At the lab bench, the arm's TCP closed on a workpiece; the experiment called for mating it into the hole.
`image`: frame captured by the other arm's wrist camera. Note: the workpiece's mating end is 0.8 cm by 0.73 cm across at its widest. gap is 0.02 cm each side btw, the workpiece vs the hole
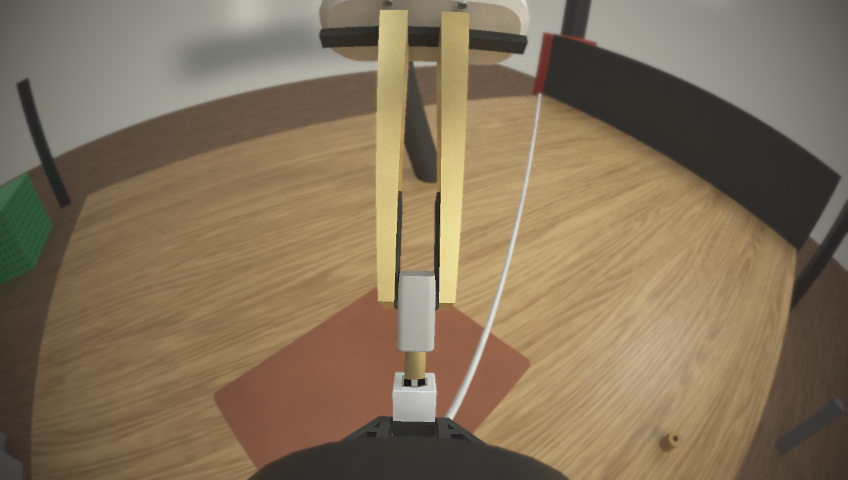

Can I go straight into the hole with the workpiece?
Yes. It's lined up and straight, so push it straight in.
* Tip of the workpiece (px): [414, 375]
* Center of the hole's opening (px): [414, 381]
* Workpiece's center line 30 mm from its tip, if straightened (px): [416, 296]
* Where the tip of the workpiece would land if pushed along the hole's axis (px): [414, 381]
